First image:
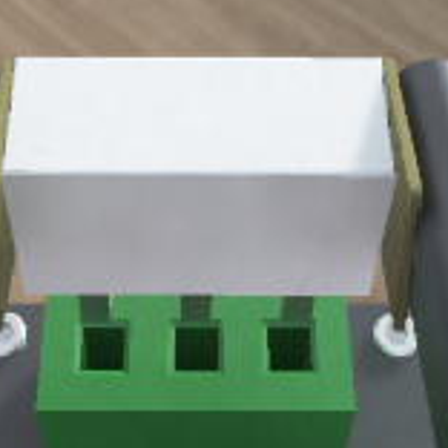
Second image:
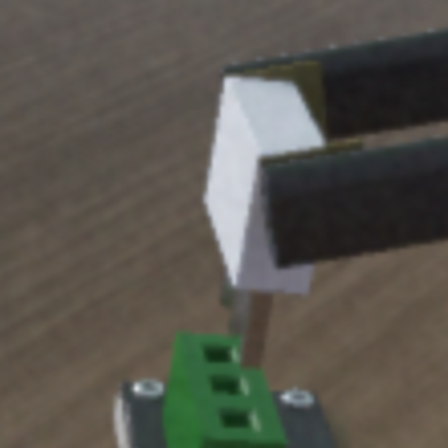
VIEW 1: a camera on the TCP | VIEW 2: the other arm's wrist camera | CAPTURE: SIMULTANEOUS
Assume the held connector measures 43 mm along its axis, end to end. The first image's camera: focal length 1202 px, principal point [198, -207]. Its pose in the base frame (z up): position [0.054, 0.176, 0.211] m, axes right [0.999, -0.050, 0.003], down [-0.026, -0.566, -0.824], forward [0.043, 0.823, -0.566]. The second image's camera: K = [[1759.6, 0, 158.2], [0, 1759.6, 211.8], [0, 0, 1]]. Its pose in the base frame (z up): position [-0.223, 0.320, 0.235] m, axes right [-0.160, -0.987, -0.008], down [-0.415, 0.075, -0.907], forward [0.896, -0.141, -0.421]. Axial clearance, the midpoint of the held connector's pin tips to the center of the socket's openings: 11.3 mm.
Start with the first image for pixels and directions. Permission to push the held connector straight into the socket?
Yes. It's lined up and straight, so guide it straight in.
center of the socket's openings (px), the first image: [196, 346]
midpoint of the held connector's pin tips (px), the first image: [196, 308]
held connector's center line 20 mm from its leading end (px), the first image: [197, 228]
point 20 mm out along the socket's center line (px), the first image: [196, 274]
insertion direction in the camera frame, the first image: [0.00, 0.73, 0.68]
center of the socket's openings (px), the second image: [228, 384]
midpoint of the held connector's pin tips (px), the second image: [238, 332]
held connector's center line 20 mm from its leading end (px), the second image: [255, 235]
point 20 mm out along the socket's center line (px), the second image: [245, 290]
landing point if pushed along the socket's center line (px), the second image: [229, 384]
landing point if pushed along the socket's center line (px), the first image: [195, 347]
